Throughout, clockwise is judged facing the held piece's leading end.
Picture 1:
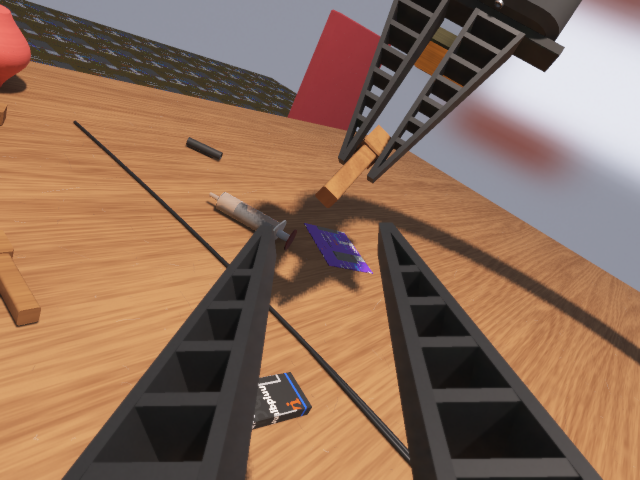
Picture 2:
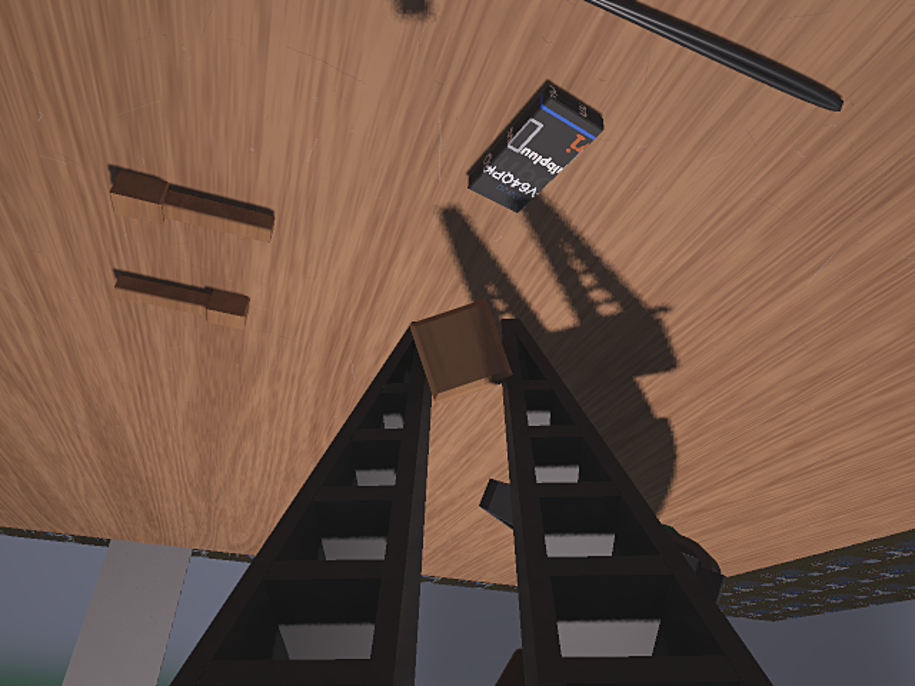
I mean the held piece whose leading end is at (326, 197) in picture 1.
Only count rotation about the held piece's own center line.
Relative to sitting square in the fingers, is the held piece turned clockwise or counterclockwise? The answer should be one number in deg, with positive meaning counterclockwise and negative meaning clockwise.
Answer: -17
